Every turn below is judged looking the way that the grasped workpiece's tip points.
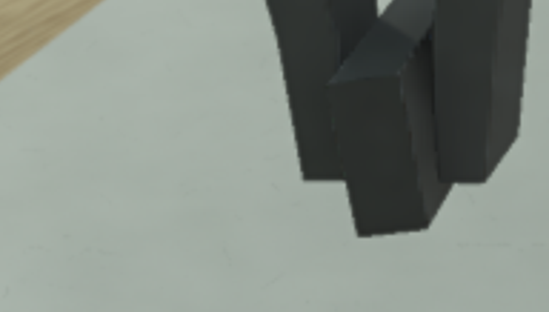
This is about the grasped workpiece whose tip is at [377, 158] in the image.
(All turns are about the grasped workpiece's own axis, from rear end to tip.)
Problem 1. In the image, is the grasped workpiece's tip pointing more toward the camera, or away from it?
Toward

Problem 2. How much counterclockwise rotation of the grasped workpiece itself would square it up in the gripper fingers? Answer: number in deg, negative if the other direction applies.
+8
